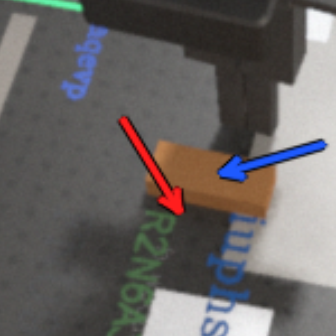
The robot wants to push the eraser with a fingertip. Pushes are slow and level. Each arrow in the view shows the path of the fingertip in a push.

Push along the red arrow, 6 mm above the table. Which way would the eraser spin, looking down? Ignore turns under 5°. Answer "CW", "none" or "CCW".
CCW
